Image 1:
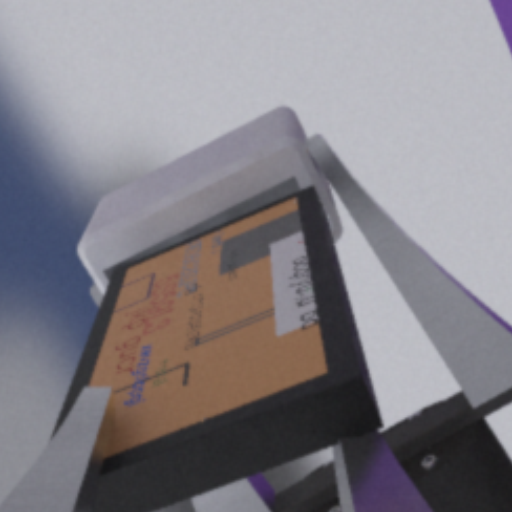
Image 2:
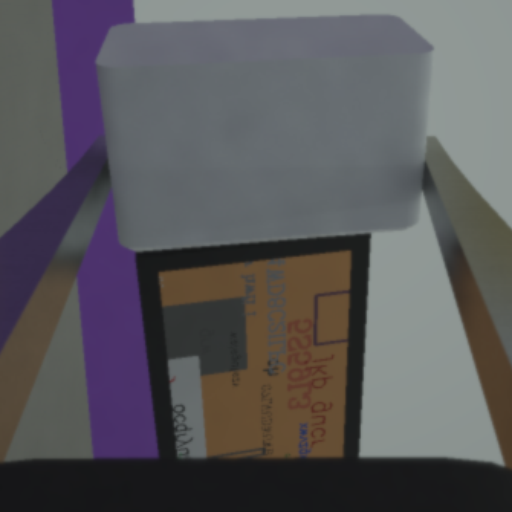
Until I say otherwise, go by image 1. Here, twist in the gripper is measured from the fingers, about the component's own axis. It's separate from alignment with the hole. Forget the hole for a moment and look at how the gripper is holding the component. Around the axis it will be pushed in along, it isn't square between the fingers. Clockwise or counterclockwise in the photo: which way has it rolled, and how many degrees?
counterclockwise, 23.7 degrees
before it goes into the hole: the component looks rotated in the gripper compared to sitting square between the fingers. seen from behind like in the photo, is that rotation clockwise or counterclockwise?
counterclockwise
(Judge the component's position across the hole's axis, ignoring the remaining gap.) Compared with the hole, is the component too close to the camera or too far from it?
Too close
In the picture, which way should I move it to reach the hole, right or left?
left
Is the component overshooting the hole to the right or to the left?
right
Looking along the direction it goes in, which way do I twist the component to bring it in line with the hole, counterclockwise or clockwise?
Twist it 3.0° counterclockwise.
